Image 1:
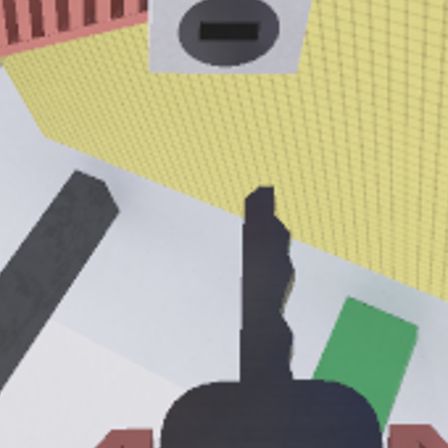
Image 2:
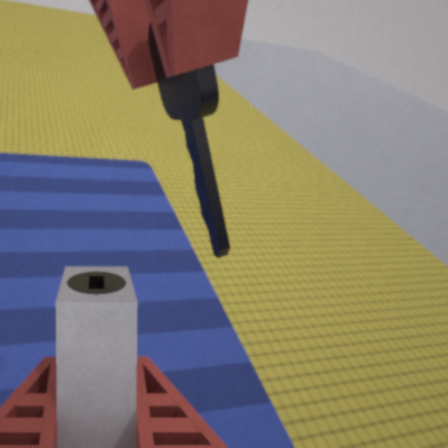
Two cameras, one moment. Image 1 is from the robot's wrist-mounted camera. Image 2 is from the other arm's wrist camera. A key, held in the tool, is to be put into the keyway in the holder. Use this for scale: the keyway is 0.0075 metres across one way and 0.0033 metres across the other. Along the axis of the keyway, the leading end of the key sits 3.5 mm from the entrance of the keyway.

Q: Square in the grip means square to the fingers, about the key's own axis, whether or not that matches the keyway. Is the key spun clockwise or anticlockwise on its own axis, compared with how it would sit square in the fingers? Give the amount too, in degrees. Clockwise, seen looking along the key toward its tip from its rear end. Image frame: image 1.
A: 0.0 degrees
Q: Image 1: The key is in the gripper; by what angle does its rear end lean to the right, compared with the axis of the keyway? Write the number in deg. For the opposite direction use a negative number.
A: -4.5
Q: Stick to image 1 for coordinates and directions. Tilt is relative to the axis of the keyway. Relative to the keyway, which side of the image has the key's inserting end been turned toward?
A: Right
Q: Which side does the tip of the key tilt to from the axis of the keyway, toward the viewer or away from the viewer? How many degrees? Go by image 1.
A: Away, 16.9 degrees
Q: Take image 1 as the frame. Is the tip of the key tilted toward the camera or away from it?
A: away
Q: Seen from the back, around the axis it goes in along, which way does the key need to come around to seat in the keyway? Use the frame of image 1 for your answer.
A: Clockwise
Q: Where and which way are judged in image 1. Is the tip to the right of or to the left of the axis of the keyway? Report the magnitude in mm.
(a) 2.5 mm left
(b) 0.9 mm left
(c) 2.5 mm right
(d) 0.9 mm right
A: c
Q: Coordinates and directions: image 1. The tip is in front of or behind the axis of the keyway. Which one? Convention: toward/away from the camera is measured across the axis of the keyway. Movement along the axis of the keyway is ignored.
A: Behind
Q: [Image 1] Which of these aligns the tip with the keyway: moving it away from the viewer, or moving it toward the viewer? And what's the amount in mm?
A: Toward, 30.6 mm
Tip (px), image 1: (267, 192)
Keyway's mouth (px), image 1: (229, 31)
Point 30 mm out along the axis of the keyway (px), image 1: (252, 247)
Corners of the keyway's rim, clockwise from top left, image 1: (200, 21), (260, 22), (257, 41), (198, 40)
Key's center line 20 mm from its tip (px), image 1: (268, 296)
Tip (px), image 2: (220, 254)
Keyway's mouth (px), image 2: (96, 282)
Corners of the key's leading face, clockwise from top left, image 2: (213, 254), (223, 251), (227, 255), (217, 258)
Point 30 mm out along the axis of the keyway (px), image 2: (96, 142)
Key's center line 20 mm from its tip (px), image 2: (203, 176)
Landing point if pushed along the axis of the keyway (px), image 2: (220, 269)
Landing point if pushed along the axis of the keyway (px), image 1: (264, 172)
